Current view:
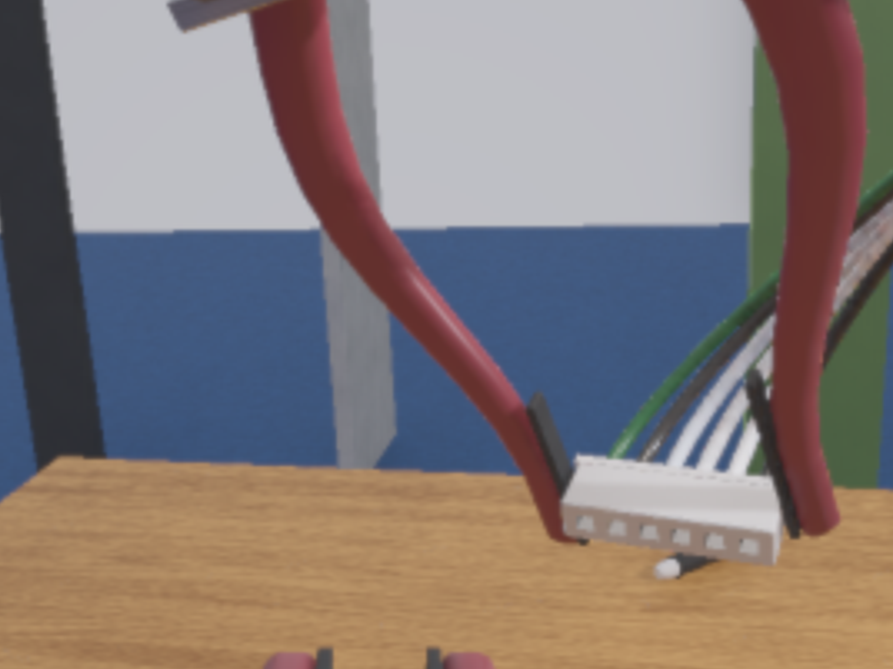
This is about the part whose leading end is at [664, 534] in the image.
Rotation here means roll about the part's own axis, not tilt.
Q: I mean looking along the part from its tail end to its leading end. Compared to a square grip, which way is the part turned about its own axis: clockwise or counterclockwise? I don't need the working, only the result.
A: Counterclockwise
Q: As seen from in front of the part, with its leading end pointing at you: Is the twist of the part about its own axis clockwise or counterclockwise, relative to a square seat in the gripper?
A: Clockwise
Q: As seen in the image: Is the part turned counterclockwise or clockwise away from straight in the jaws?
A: Clockwise
